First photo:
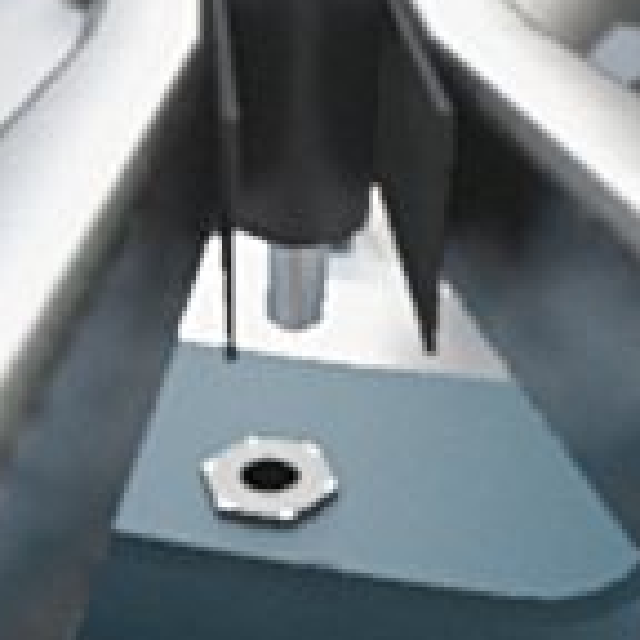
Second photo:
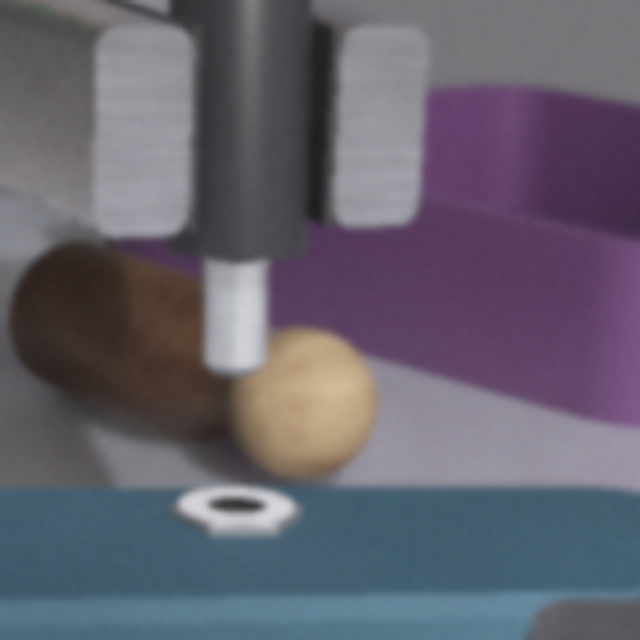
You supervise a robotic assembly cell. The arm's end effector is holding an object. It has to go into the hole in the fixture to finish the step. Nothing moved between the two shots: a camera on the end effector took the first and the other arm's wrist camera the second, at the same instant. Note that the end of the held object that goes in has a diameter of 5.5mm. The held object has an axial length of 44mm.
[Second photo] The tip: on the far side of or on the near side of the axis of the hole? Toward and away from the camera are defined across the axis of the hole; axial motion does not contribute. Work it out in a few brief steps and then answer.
The second photo: tip at (234, 370), hole at (236, 505)
The first photo: tip at (294, 322), hole at (269, 475)
Let g be the gap along the axis, d the offset away from the second photo's camera, and s the offset to the right in the second photo
s ≈ -0.5 mm
In the second photo it looks 12.2 mm out along the axis: 0.95 g + 0.3 d = 12.2
In the first photo it looks 13.2 mm out along the axis: 0.79 g - 0.57 d + 0.23 s = 13.2
Solving: g = 14.1 mm, d = -3.9 mm
Final answer: Near side
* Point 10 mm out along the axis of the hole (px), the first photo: (271, 383)
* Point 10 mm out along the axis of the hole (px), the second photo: (239, 401)
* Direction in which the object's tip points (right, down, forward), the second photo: [-0.06, 0.94, 0.34]
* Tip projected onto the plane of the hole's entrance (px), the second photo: (230, 518)
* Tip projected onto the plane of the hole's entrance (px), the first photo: (291, 453)
